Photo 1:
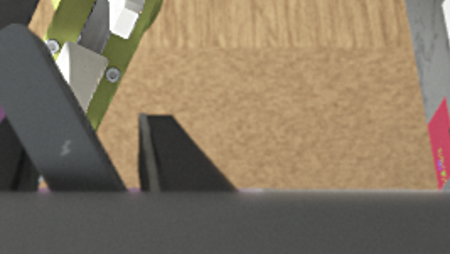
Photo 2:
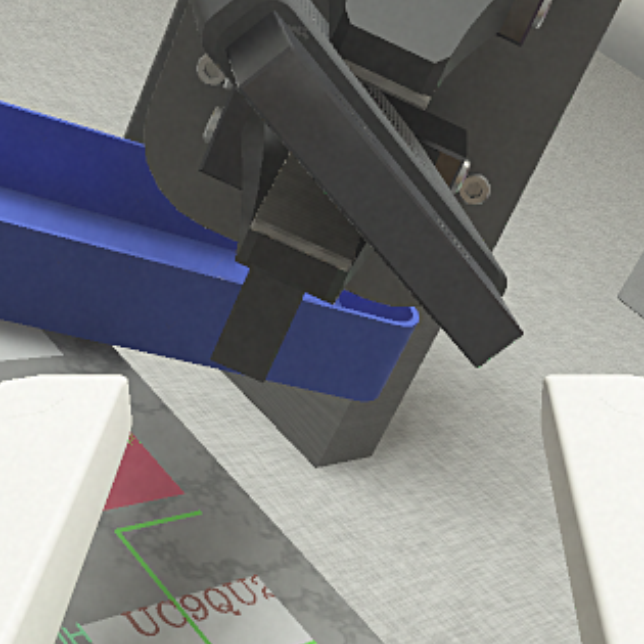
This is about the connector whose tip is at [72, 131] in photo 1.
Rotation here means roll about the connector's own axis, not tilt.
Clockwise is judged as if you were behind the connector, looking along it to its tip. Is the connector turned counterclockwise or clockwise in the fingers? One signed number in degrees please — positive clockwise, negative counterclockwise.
-29.3
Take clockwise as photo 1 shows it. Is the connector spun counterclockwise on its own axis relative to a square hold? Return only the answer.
yes
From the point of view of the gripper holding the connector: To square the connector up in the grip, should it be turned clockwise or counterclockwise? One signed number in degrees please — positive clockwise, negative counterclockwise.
29.3
